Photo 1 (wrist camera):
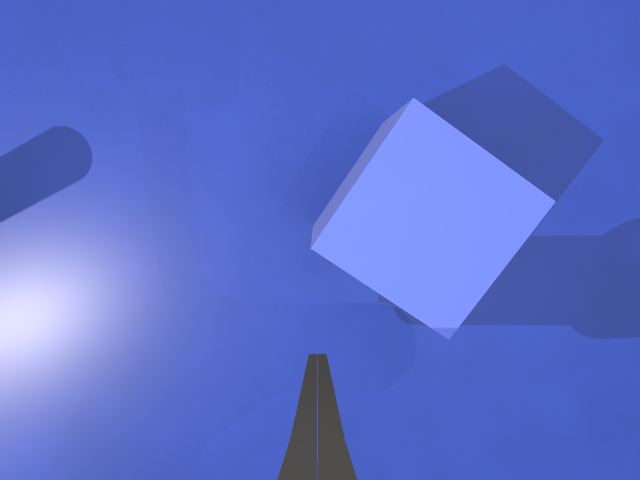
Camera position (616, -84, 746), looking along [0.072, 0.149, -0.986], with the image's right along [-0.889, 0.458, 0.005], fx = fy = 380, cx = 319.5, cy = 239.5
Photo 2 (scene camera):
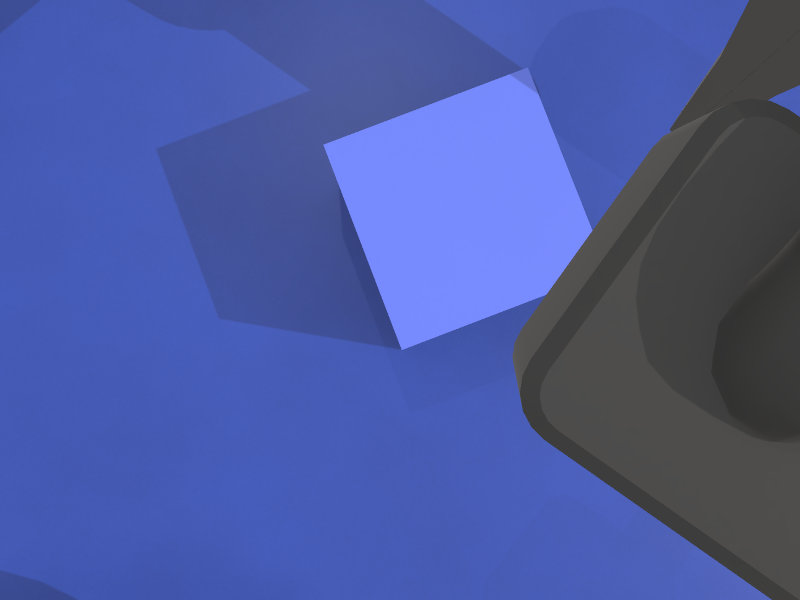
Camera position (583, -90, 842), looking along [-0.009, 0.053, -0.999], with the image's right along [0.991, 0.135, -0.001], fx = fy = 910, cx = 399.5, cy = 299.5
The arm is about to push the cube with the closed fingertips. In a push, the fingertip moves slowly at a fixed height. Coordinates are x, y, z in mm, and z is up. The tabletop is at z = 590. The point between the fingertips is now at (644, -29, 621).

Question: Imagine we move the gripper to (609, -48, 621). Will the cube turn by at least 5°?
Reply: No

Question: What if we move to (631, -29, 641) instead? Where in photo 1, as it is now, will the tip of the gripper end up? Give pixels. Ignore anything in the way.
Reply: (358, 368)

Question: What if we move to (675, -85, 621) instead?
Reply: (158, 256)
